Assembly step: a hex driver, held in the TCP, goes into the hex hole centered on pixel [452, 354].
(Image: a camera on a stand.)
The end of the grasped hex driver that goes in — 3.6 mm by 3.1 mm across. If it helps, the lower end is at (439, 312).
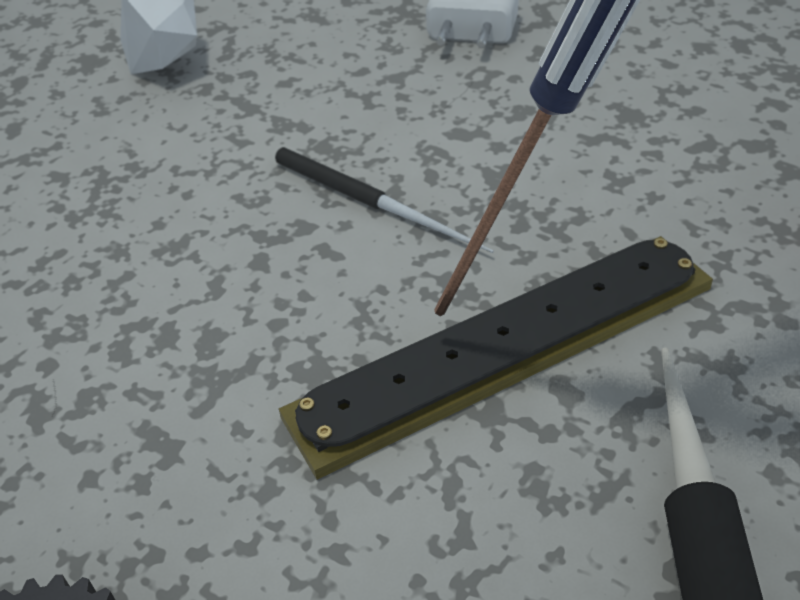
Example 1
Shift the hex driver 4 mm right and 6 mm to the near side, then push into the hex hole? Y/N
No. Tilt the hex driver's upper end 20° left and 5° to the far side, pivoting on its lower end. Turn it 9° clockwise, as seen from its upper end. Then make that move, and push it straight in.
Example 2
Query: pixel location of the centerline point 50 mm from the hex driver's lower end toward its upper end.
(499, 198)
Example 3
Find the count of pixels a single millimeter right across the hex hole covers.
3.2
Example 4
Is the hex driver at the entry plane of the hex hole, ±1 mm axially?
No
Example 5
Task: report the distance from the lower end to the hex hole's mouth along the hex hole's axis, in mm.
12 mm
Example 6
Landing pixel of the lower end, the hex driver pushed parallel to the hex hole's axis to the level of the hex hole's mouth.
(440, 339)
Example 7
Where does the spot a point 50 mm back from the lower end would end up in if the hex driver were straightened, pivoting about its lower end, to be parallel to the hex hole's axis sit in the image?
(434, 182)
